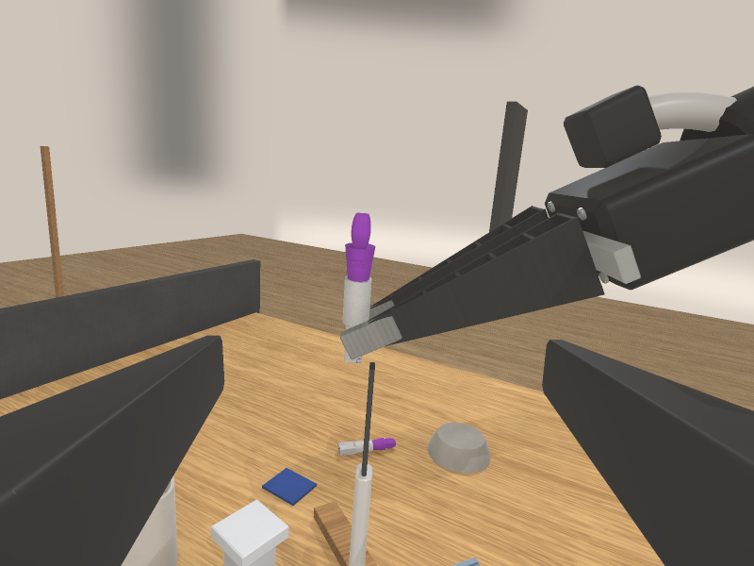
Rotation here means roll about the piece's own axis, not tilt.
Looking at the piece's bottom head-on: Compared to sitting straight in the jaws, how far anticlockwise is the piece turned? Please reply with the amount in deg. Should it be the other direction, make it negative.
0.0
